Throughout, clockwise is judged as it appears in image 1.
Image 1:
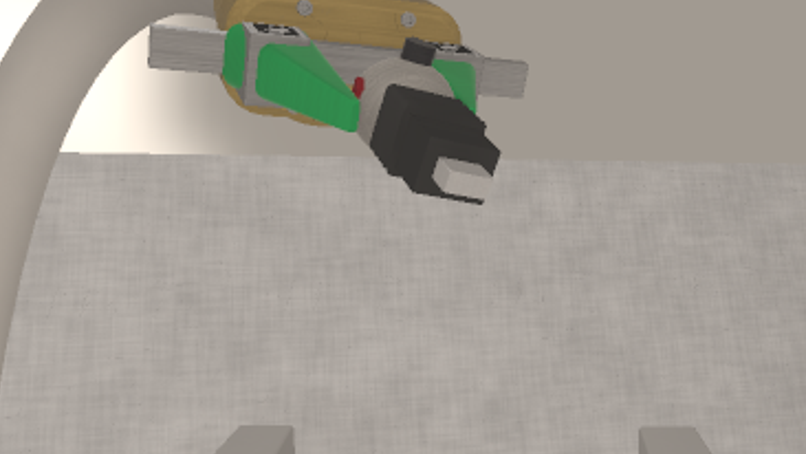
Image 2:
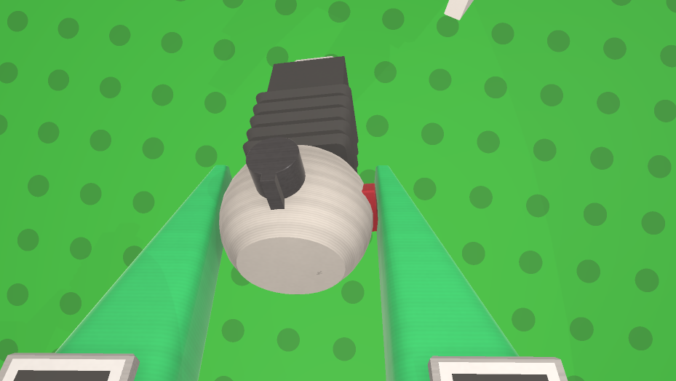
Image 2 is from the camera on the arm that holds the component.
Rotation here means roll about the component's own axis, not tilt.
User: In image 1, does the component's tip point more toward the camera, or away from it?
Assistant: Toward
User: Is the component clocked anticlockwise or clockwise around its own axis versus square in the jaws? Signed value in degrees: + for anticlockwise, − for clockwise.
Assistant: -8
